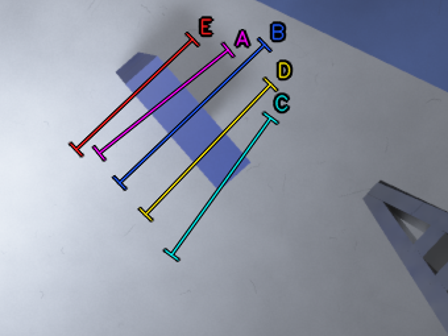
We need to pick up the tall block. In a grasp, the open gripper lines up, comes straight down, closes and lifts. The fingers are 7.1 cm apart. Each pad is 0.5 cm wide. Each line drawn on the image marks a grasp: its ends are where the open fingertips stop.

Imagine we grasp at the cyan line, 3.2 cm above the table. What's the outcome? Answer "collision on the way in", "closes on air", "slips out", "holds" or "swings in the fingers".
closes on air
